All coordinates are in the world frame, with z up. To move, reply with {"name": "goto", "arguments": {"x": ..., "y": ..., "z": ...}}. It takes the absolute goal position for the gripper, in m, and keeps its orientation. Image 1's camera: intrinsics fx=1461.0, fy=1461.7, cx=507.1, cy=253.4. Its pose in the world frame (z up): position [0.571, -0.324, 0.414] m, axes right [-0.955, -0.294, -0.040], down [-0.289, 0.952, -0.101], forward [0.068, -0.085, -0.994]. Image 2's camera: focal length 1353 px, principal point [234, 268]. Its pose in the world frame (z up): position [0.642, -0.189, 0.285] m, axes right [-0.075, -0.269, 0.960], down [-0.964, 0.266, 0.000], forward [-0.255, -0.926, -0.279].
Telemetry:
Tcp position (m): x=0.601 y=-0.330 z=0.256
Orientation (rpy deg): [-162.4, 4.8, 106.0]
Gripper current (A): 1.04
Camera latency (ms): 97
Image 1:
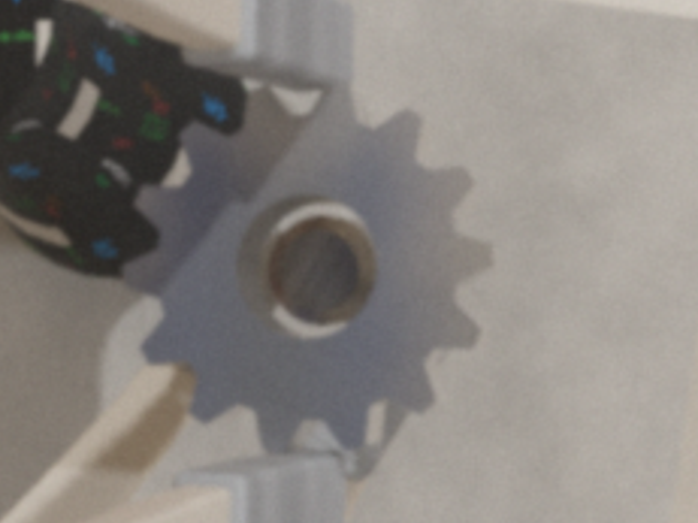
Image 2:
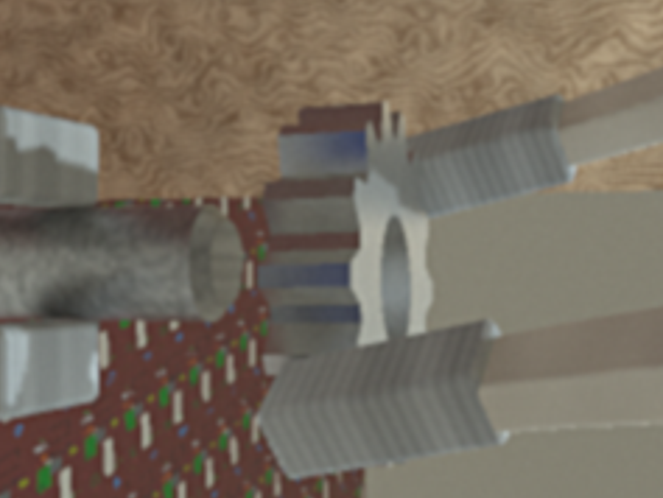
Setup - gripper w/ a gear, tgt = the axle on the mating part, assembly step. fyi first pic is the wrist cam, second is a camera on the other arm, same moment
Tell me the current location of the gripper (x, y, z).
x=0.601 y=-0.330 z=0.256
